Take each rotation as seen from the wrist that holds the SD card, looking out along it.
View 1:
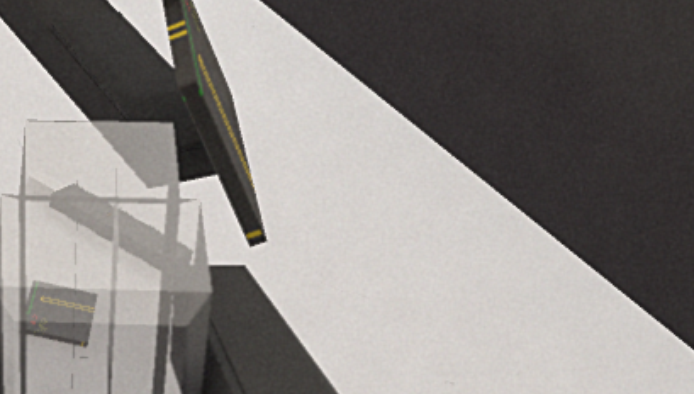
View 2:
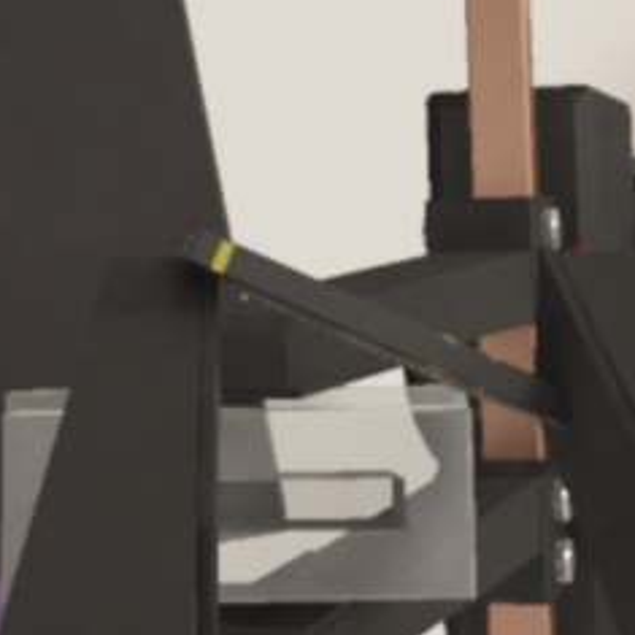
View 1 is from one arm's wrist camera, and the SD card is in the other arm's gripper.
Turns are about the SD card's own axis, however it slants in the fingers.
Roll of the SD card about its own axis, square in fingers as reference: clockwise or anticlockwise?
clockwise
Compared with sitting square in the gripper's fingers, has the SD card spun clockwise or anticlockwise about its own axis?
clockwise
